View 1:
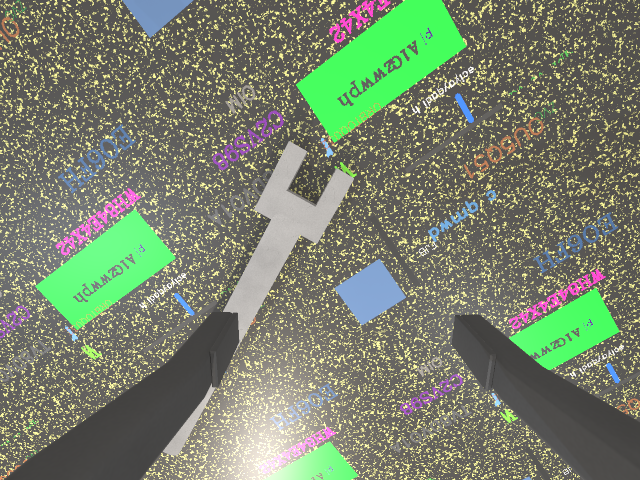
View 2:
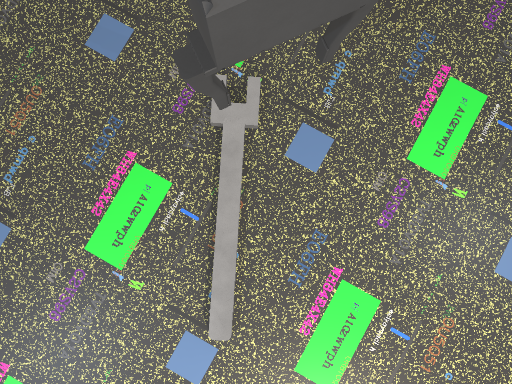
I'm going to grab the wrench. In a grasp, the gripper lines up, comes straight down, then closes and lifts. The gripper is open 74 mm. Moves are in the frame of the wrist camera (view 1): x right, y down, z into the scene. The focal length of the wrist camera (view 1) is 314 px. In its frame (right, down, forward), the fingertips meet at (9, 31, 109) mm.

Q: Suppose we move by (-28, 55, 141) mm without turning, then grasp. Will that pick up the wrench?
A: No.

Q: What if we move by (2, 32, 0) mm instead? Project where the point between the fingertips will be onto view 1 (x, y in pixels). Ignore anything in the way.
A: (350, 420)

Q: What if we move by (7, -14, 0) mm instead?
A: (364, 288)
